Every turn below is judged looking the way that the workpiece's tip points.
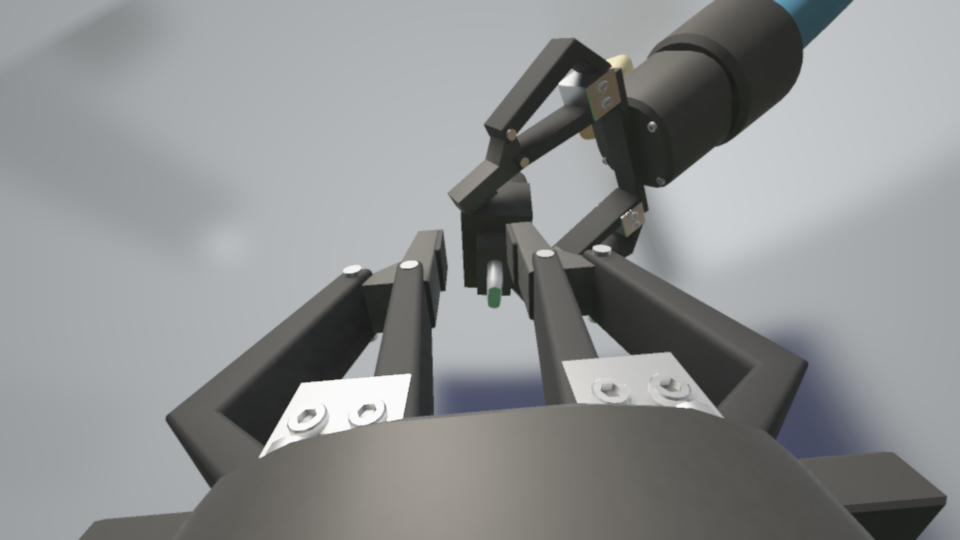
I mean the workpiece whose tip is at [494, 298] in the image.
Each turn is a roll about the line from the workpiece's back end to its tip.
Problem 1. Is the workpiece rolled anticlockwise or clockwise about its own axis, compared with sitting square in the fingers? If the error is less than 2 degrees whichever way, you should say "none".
anticlockwise
